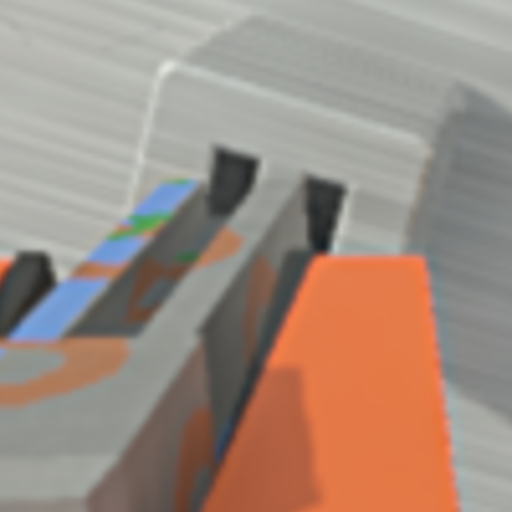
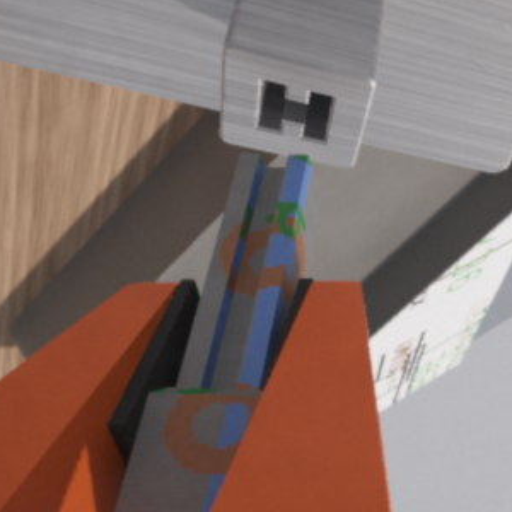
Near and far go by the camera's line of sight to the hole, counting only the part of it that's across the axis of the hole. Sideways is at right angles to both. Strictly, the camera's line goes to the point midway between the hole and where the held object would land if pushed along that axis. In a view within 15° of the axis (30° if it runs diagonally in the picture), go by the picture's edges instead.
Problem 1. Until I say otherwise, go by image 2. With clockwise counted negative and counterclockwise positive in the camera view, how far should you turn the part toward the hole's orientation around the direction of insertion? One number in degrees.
-19°
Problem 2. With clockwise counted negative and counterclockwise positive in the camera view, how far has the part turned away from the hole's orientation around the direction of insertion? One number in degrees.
+19°
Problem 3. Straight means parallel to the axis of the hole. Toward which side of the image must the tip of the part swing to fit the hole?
Left
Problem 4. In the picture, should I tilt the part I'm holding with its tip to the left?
Yes
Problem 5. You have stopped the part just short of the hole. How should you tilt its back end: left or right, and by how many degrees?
Right, 2°
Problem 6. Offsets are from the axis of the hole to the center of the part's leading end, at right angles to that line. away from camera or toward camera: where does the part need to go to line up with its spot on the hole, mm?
toward camera, 2 mm
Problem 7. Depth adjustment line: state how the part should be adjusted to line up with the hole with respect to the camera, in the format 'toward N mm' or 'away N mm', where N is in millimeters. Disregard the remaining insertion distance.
toward 2 mm
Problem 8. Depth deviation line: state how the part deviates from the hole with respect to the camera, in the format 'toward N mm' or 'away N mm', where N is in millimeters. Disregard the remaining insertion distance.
away 2 mm
